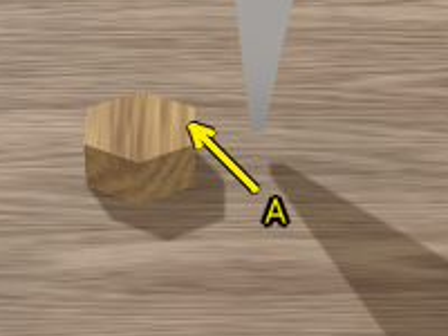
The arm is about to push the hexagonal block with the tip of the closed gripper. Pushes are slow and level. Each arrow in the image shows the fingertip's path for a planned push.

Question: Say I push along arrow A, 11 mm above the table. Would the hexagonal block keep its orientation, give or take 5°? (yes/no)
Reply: no
